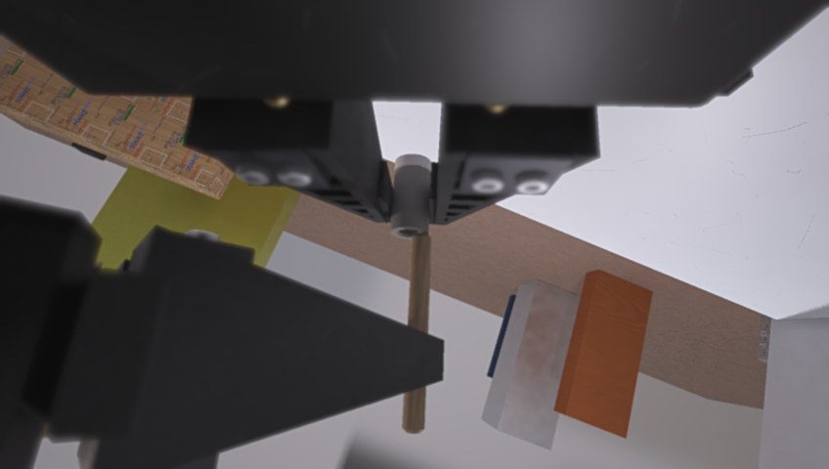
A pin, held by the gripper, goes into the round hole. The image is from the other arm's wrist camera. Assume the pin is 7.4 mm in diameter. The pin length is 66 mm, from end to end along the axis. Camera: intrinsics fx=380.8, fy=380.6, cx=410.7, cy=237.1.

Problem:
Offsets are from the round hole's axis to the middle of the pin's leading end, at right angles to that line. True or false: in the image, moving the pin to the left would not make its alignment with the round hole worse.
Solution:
True
